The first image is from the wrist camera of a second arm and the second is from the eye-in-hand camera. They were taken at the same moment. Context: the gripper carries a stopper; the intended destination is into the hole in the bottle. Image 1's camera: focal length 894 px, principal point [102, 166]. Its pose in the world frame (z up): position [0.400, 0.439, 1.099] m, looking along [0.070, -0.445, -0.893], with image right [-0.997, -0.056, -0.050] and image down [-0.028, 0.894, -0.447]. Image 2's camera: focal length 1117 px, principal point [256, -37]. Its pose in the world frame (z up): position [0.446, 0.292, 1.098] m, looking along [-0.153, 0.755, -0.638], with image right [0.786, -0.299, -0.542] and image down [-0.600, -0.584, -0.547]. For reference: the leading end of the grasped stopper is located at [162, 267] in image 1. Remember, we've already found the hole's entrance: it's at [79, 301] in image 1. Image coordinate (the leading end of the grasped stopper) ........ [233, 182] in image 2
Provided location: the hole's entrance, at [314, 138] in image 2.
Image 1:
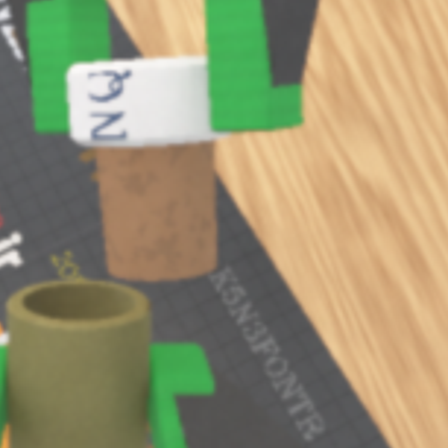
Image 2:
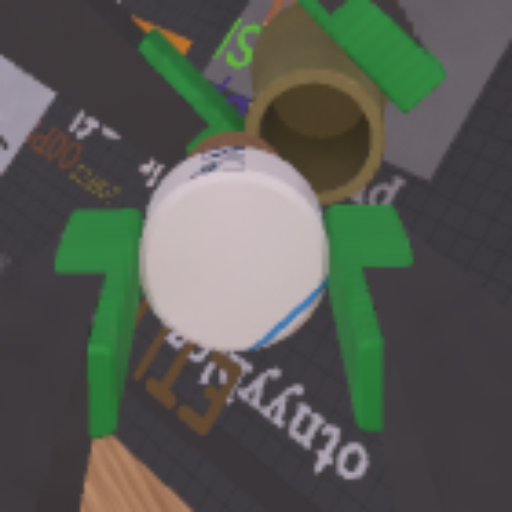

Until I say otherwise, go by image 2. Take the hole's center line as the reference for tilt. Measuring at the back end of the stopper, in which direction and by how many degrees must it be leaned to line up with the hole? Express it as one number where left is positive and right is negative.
+6.3°
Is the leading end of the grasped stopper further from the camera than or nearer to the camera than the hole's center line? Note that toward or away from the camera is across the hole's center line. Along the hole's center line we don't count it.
Further
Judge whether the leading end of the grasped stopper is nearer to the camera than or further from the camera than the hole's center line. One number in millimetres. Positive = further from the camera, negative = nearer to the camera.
7.1
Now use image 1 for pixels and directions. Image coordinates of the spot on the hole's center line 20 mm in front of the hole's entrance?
[80, 166]
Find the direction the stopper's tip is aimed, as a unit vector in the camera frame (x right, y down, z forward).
[0.07, 0.99, 0.10]
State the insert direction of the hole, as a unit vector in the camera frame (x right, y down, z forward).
[-0.01, 0.98, 0.18]
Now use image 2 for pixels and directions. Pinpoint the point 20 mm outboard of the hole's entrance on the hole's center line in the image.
[309, 183]
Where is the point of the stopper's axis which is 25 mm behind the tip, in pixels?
[234, 251]
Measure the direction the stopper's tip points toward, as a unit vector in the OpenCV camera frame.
[-0.02, -0.14, 0.99]
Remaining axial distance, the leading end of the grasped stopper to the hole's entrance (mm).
6.5 mm
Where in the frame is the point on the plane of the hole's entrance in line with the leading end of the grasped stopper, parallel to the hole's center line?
[237, 168]
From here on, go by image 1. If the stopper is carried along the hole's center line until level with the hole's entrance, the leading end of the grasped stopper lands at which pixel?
[161, 311]
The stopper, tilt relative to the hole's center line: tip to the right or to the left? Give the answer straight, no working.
Right
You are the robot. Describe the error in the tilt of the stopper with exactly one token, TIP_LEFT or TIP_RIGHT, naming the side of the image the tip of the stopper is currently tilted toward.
TIP_RIGHT
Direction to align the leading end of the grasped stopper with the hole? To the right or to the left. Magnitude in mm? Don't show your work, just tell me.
Left, 11.8 mm
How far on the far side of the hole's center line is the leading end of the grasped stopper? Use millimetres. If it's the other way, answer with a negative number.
-3.7
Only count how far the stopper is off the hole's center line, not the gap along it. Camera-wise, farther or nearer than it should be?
Nearer
